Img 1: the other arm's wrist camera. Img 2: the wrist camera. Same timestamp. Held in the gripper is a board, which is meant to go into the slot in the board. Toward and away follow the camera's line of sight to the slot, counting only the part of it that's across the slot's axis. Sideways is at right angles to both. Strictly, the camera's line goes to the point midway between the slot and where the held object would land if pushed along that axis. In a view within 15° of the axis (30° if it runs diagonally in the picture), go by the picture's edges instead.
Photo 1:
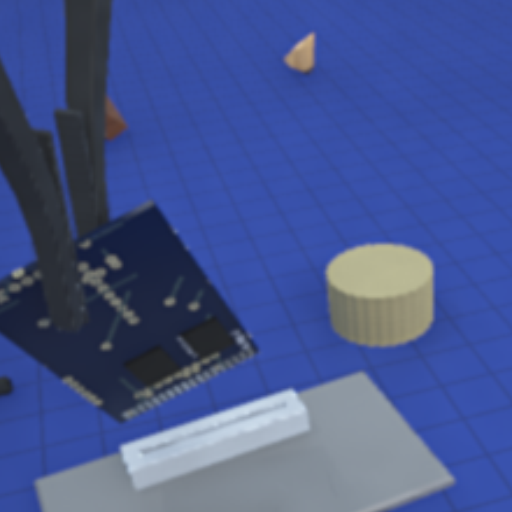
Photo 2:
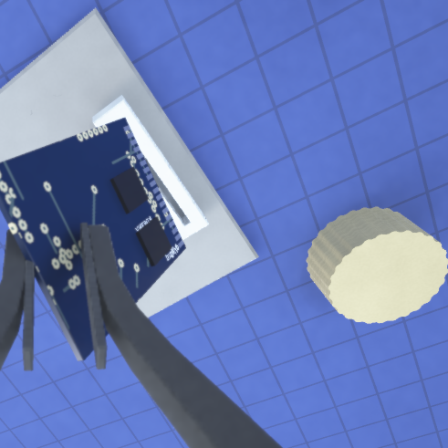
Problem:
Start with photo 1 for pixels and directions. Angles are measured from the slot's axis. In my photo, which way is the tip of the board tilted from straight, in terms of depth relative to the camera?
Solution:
Away from the camera
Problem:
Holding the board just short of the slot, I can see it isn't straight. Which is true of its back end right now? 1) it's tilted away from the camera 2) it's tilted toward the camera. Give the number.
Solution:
2
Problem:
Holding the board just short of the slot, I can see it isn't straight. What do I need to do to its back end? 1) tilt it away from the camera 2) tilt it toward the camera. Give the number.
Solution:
1
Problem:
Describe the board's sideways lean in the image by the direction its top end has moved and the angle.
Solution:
Left, 16°
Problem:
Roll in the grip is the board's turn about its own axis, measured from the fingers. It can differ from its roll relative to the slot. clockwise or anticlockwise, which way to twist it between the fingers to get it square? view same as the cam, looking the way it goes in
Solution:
clockwise
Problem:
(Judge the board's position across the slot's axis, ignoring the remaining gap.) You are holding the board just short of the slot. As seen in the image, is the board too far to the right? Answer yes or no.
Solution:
No
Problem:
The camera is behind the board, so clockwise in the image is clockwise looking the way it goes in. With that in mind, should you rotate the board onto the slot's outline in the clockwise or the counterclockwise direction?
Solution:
Rotate it in the counterclockwise direction.
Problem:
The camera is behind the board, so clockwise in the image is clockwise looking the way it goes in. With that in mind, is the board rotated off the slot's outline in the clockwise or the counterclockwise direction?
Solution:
It's rotated off in the clockwise direction.
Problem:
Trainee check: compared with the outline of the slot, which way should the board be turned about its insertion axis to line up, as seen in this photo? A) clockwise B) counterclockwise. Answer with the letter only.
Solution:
B
